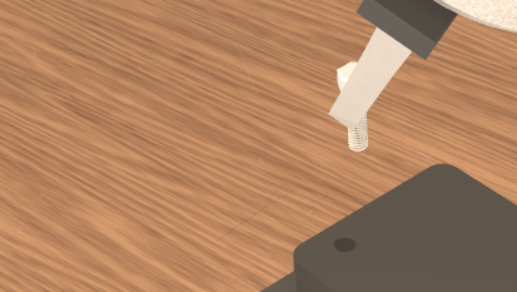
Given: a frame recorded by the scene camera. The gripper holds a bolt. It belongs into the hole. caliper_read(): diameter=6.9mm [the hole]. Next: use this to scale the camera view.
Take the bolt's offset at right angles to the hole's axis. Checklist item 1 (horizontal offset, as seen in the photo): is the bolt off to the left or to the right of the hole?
Right

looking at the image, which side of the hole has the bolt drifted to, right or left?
right

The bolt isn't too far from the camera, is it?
No, it isn't.

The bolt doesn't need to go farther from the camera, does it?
Yes, it does.
